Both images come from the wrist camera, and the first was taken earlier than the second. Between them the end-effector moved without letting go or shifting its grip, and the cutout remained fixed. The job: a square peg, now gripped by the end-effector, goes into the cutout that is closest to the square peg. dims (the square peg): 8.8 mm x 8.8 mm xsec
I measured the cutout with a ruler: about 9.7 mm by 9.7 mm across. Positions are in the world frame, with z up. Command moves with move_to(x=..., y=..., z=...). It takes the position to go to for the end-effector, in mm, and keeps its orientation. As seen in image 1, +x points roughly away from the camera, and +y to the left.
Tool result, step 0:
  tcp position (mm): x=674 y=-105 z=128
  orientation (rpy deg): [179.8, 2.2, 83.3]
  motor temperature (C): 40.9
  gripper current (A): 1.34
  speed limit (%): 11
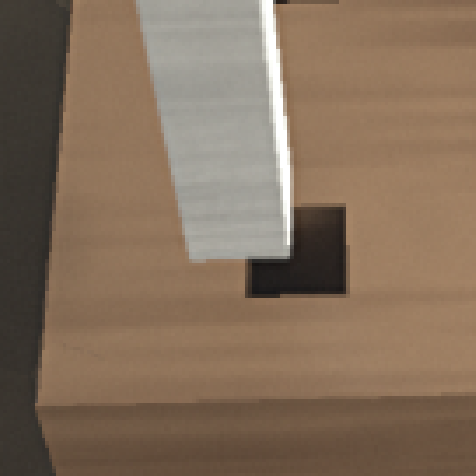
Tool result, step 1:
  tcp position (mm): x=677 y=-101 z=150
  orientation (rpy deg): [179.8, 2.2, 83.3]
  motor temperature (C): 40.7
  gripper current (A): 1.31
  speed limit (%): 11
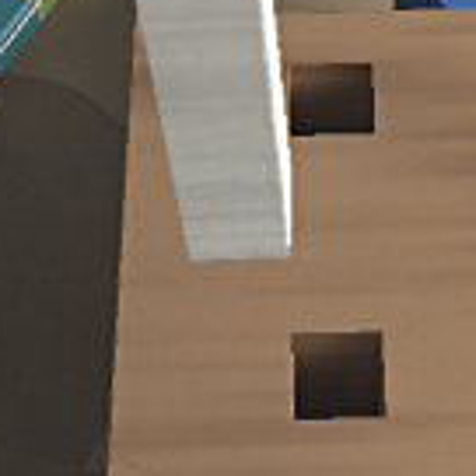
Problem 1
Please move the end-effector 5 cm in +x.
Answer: move_to(x=727, y=-101, z=150)
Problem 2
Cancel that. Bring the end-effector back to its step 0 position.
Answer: move_to(x=674, y=-105, z=128)
